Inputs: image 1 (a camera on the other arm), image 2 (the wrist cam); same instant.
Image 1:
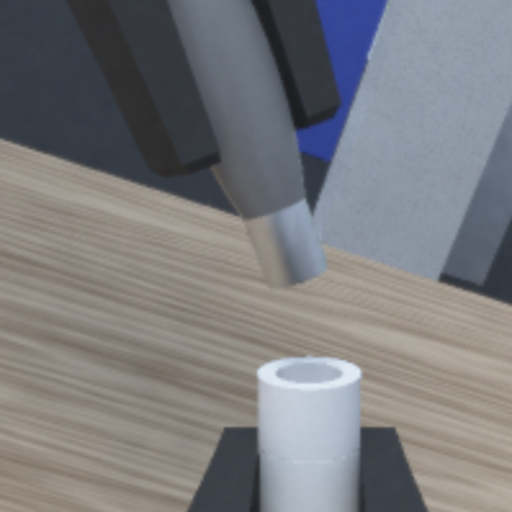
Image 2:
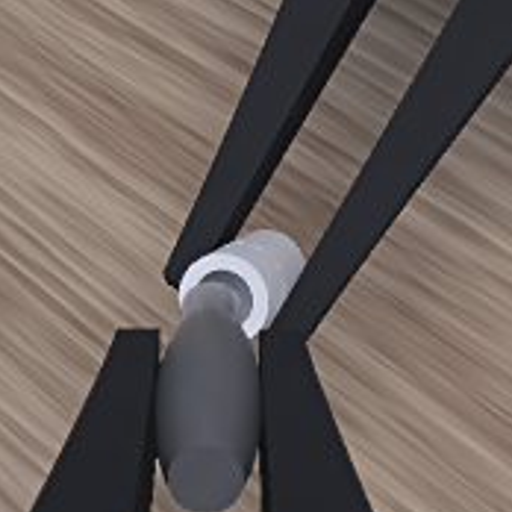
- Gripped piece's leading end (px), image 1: [298, 277]
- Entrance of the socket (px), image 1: [309, 372]
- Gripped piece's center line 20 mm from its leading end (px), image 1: [242, 122]
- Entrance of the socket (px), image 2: [223, 300]
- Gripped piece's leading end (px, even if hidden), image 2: [211, 309]
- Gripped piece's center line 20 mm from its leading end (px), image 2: [209, 376]
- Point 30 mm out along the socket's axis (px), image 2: [151, 348]
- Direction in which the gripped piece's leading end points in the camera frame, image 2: [0.02, -0.29, 0.96]
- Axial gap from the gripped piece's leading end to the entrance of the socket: 13.0 mm
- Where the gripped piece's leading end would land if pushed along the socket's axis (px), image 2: [238, 290]
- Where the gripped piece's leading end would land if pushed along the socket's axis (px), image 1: [299, 378]

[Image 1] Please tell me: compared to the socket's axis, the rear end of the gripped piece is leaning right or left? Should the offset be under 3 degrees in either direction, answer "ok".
Left

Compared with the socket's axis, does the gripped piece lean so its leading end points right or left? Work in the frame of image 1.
Right

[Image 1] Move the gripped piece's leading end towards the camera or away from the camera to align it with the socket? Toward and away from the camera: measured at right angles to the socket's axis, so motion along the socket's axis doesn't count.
Away

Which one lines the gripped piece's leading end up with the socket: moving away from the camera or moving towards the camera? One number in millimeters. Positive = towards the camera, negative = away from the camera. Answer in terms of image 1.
-2.4

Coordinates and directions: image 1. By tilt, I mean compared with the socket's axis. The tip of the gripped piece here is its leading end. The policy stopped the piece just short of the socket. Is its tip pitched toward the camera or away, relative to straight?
Its tip is pitched toward the camera.

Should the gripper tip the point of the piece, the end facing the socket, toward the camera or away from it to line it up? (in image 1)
Away from it
